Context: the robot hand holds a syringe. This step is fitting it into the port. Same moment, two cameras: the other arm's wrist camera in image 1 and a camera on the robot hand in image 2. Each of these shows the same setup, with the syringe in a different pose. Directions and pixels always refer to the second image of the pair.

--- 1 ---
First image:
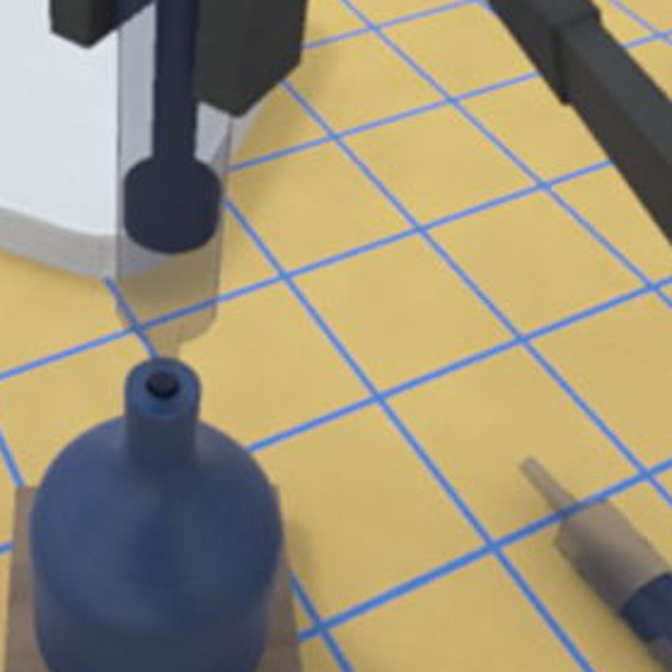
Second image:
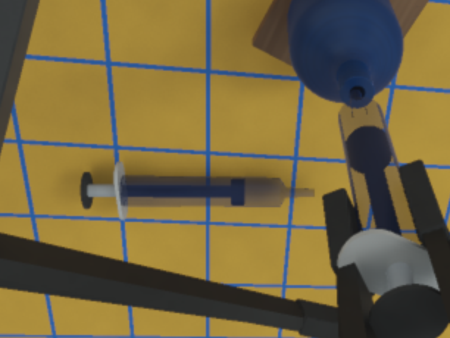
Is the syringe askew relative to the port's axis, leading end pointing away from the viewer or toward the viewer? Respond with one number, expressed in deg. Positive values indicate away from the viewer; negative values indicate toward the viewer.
0
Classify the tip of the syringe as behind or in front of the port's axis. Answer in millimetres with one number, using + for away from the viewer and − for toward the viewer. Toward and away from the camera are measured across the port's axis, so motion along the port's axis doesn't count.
-1
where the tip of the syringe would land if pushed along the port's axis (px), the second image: (354, 90)

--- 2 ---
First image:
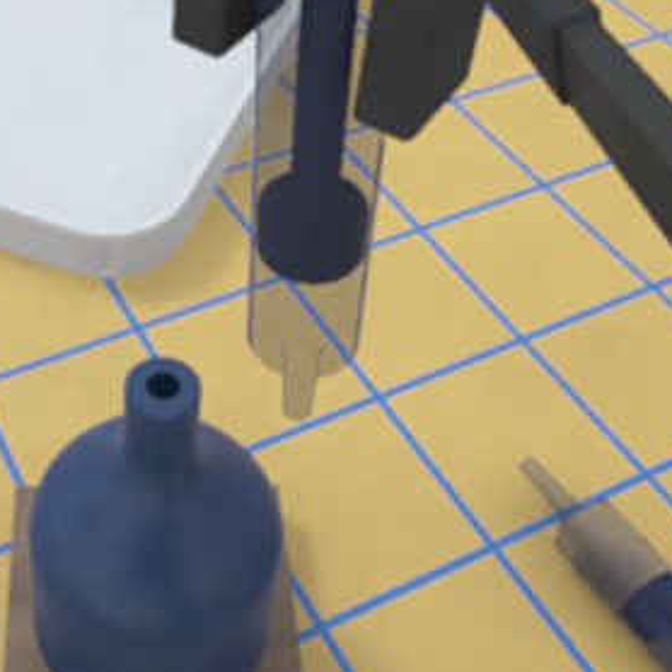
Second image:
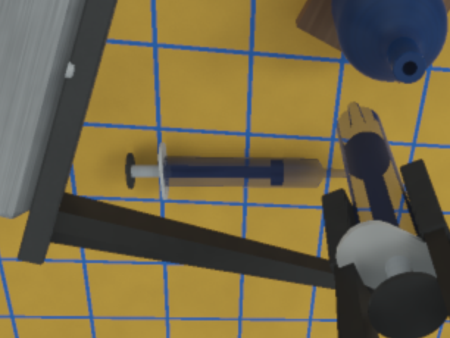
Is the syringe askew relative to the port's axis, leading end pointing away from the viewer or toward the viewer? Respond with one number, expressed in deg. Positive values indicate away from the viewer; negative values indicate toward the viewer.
4
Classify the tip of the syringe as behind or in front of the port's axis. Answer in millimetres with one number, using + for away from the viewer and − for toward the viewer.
1
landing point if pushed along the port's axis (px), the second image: (349, 90)
